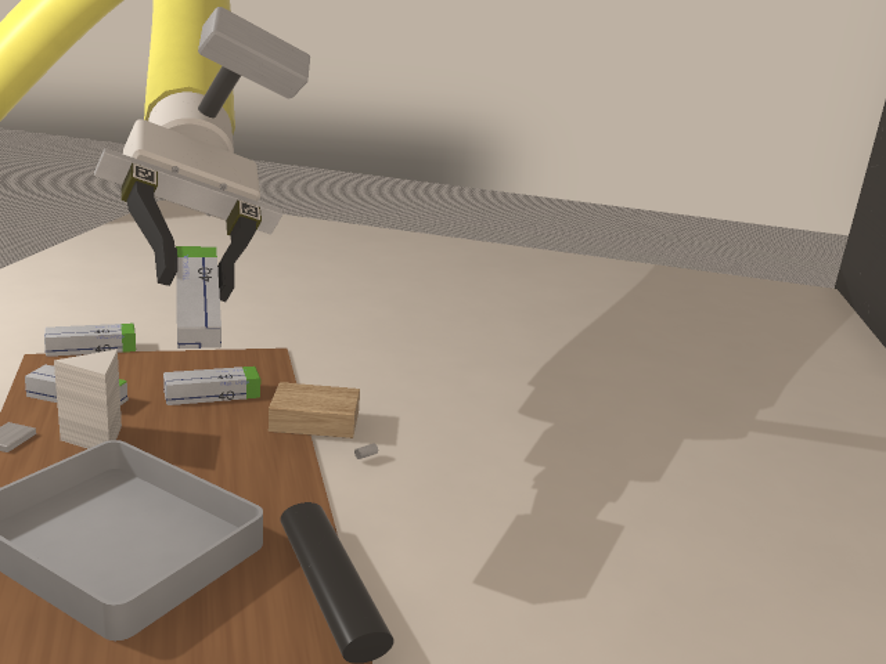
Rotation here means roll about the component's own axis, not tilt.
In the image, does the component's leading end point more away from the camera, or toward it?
Toward
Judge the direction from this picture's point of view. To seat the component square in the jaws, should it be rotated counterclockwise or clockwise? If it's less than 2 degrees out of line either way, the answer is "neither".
Clockwise
